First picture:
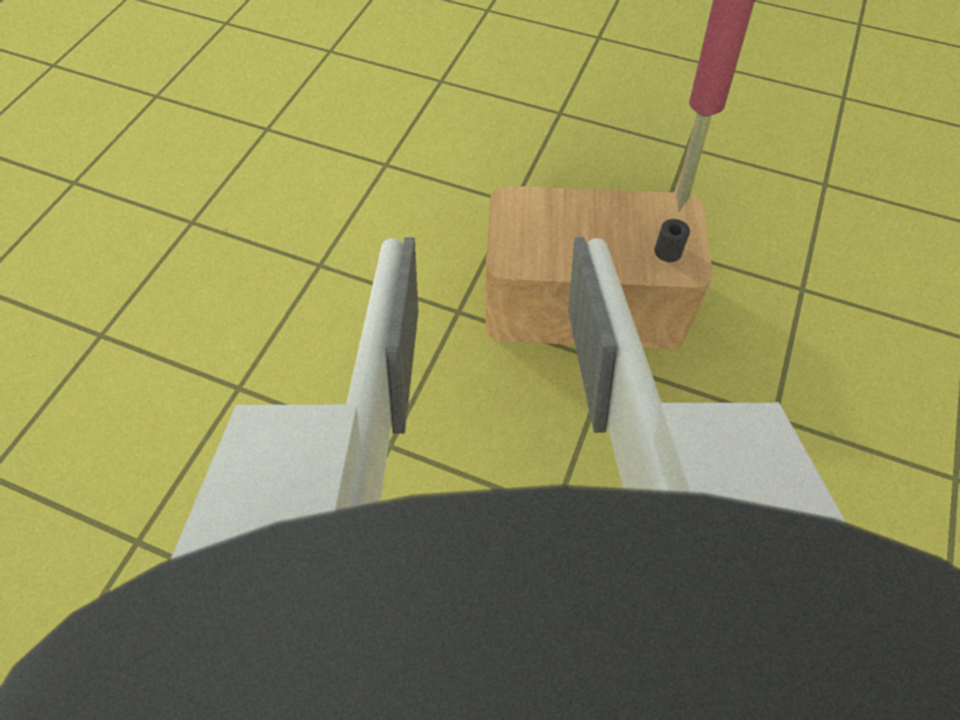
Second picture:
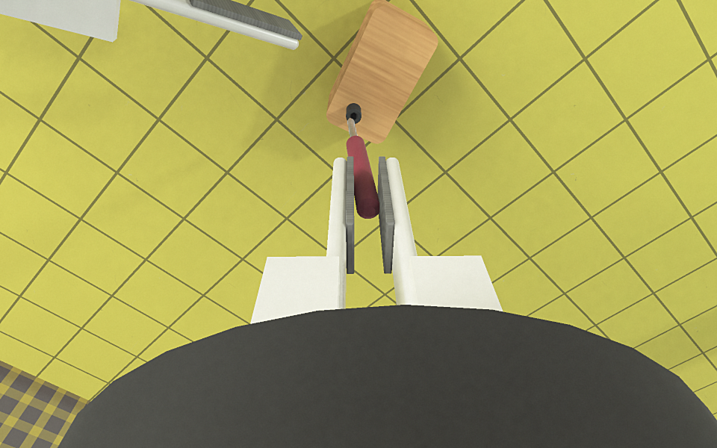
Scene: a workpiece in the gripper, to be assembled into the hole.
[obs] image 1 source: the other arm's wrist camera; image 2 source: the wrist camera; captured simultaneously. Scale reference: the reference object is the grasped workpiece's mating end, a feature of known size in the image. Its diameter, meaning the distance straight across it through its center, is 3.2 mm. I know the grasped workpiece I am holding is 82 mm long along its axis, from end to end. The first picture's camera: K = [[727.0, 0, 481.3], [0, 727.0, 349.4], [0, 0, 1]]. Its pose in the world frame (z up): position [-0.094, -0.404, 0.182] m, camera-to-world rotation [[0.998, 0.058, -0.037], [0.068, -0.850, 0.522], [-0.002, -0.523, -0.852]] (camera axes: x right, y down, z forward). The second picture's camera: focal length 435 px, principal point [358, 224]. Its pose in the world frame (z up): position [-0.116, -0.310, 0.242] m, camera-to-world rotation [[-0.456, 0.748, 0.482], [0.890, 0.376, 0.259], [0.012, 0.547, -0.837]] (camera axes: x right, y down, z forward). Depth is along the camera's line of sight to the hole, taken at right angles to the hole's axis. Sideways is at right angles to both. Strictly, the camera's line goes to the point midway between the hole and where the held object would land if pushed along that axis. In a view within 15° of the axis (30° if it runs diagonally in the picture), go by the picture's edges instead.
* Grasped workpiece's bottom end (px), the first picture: [679, 210]
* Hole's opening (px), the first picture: [675, 228]
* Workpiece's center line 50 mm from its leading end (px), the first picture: [730, 14]
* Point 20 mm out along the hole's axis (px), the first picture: [695, 171]
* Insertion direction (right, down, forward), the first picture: [0.00, 0.52, 0.85]
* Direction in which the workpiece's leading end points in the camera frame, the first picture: [0.03, 0.58, 0.81]
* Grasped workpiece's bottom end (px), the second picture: [349, 118]
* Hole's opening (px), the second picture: [353, 116]
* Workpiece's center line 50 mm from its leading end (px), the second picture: [359, 165]
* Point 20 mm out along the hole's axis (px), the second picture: [353, 132]
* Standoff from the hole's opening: 10 mm
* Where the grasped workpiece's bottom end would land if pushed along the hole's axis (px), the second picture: [350, 111]
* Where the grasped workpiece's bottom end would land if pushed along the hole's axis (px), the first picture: [670, 236]
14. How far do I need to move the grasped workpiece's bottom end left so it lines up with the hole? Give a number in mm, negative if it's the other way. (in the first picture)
-1
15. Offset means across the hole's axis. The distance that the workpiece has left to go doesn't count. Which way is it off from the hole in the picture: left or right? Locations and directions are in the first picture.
Left
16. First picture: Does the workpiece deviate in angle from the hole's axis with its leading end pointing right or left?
Right
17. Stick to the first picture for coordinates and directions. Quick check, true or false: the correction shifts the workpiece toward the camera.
False
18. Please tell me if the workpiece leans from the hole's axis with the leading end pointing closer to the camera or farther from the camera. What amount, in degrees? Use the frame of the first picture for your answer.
Closer, 3°
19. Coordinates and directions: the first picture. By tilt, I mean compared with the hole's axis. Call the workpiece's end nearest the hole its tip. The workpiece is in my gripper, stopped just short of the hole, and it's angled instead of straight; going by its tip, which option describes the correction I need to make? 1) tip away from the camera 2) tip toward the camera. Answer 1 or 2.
1
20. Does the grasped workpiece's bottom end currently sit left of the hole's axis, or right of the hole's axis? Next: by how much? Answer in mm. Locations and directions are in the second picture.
Left, 2 mm
